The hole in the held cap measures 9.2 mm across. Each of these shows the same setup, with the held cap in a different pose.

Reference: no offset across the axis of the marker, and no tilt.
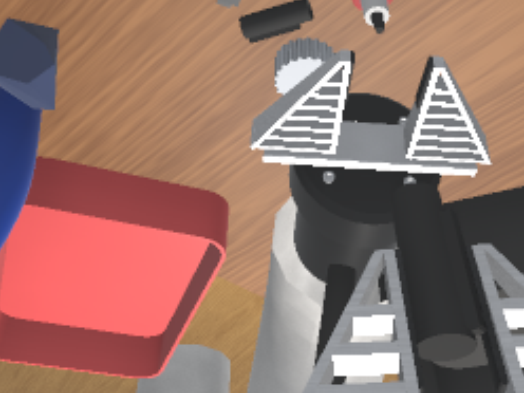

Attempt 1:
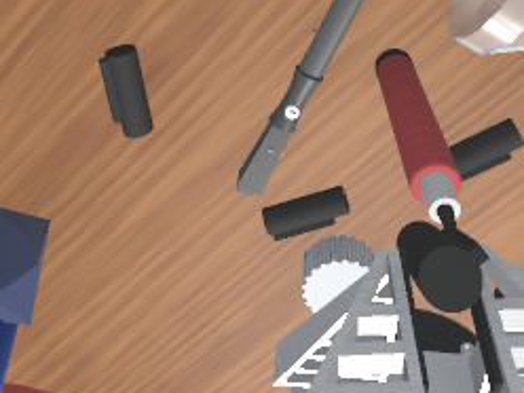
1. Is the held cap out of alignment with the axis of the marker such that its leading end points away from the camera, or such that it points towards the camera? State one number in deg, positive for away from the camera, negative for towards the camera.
31

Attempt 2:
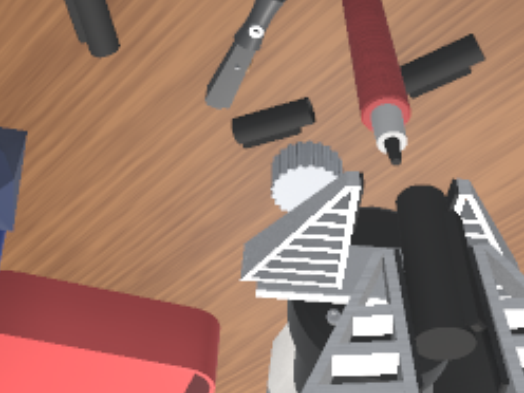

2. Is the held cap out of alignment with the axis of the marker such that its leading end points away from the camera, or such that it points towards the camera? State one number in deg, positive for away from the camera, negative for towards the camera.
-1

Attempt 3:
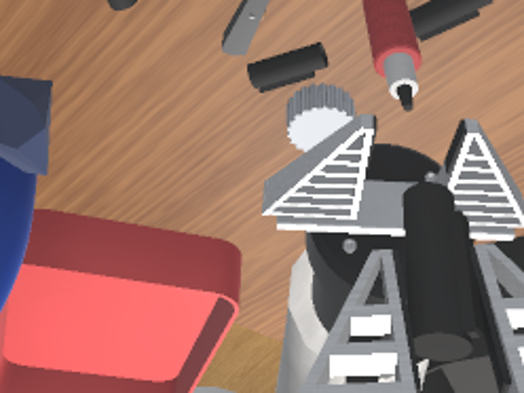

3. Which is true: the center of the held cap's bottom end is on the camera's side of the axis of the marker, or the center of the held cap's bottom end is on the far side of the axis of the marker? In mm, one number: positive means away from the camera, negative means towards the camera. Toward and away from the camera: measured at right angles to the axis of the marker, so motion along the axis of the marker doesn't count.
0.1

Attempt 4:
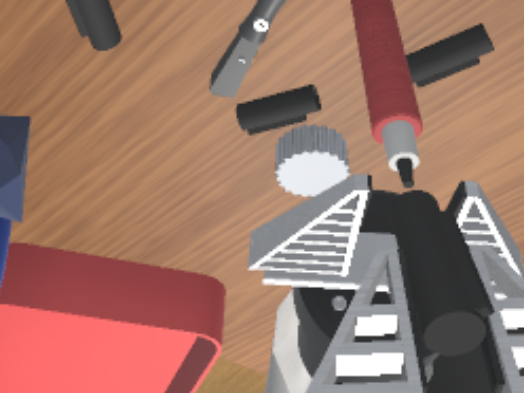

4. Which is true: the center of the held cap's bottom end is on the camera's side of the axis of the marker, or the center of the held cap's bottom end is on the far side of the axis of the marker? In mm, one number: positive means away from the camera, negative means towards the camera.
-2.6

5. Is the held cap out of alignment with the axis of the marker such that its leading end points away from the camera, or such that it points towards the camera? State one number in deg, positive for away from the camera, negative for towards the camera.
14

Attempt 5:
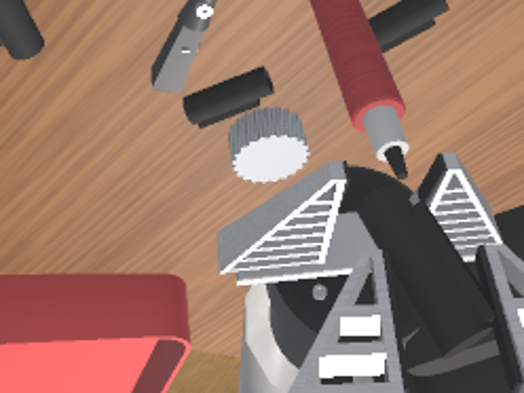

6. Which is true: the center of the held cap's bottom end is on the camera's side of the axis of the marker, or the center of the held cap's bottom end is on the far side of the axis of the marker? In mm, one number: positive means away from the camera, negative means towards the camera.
2.1

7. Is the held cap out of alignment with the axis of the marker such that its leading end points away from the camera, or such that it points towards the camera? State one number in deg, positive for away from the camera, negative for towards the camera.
-10

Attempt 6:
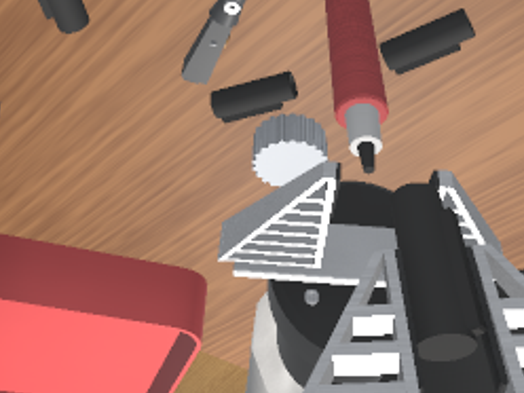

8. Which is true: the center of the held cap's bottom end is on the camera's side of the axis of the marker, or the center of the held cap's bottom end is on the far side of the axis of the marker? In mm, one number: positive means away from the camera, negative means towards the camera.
5.2

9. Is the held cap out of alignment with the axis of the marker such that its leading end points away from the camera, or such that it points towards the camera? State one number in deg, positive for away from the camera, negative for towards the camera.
0

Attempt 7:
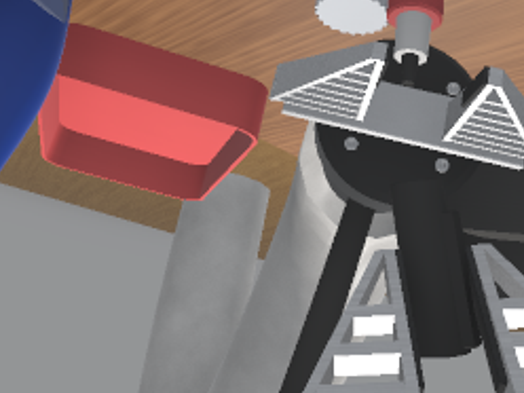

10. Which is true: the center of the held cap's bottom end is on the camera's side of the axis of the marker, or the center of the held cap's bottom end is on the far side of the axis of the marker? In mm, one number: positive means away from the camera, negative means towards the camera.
3.9

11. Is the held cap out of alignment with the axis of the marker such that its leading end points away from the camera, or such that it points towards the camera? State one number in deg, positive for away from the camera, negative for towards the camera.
-13
